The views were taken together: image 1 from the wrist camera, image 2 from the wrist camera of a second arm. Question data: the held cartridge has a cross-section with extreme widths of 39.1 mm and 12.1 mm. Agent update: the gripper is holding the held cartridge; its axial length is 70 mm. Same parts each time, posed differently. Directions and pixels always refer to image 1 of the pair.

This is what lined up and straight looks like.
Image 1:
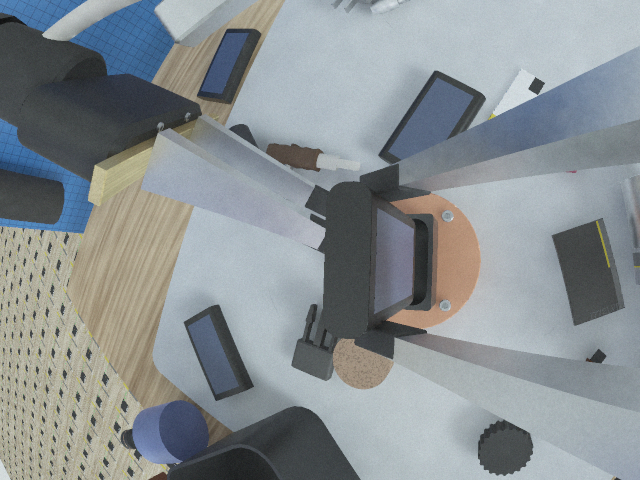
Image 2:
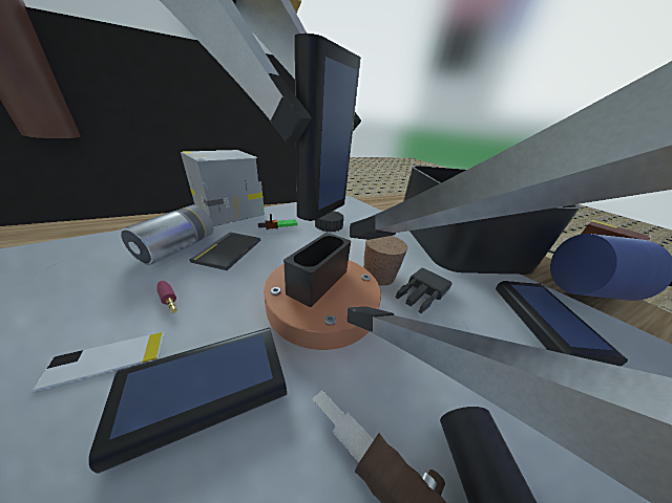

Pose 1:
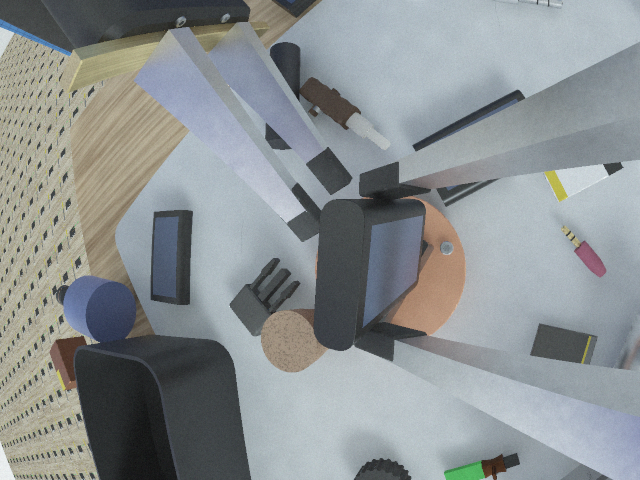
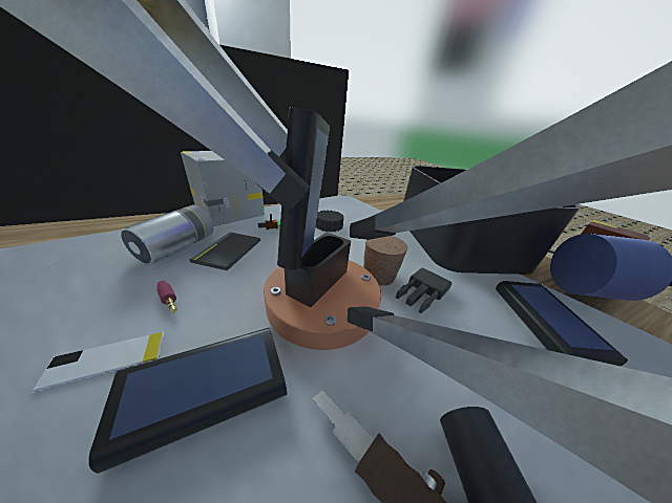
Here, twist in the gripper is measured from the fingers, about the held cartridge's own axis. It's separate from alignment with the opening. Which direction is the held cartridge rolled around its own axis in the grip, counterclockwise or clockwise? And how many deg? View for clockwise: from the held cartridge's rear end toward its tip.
clockwise, 7°
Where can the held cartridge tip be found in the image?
(408, 245)
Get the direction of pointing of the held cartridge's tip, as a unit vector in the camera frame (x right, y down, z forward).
[0.44, -0.12, 0.89]

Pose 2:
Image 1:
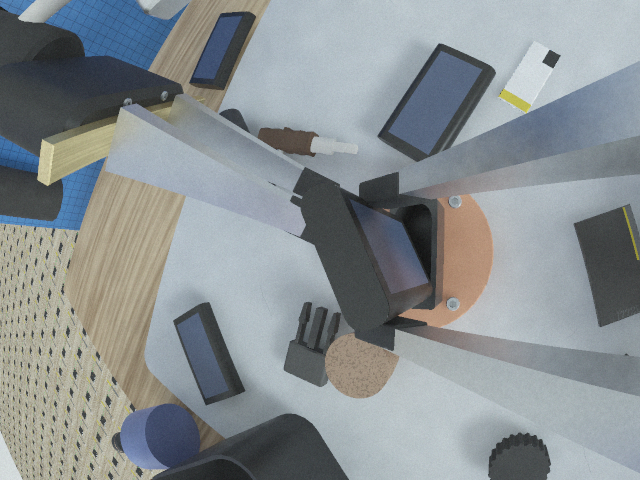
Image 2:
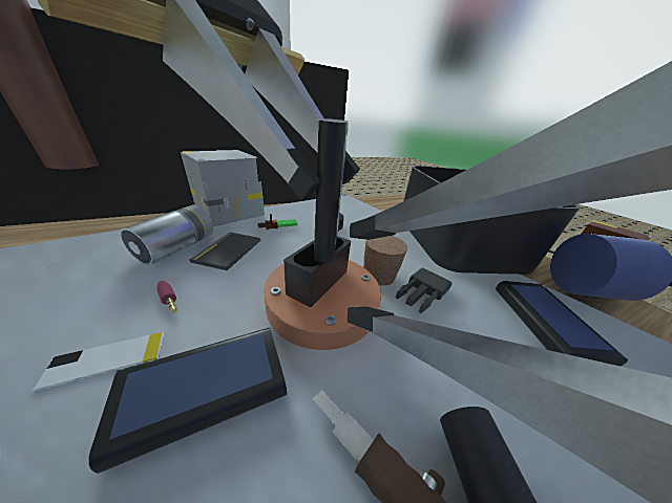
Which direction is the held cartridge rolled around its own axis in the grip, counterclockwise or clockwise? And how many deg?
counterclockwise, 26°
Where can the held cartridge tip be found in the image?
(404, 258)
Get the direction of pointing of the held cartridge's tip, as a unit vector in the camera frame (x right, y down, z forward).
[0.40, 0.05, 0.91]
